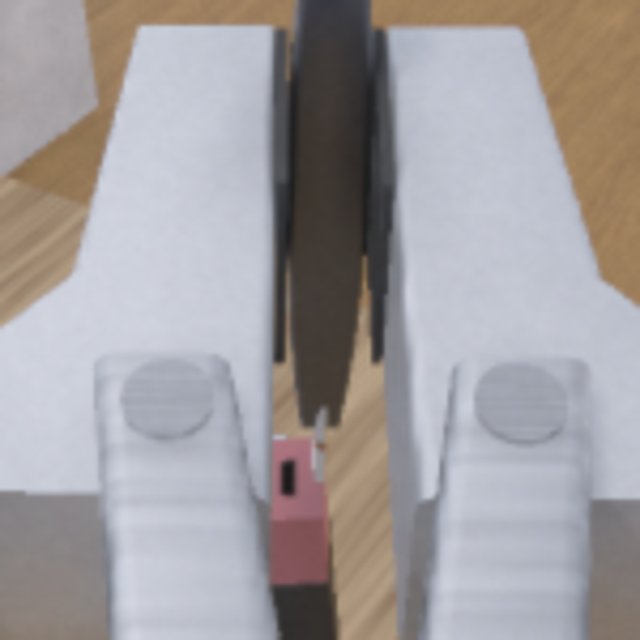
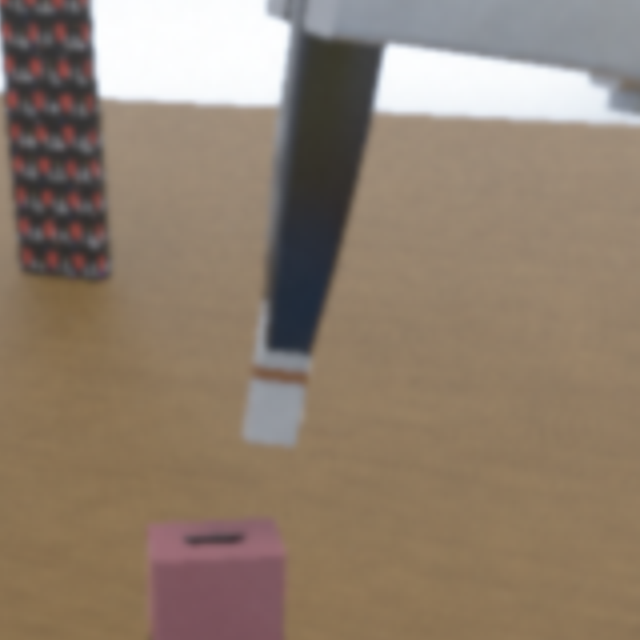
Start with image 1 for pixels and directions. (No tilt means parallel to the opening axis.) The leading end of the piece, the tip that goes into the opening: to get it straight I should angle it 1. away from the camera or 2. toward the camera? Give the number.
2
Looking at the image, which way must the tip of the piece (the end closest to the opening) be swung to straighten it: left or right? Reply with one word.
right
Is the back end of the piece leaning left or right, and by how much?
Right, 4°
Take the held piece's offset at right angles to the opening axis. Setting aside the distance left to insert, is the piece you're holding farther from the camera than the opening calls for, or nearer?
Nearer
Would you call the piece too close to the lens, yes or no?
Yes
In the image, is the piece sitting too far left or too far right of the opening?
Right
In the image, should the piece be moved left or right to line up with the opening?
Left
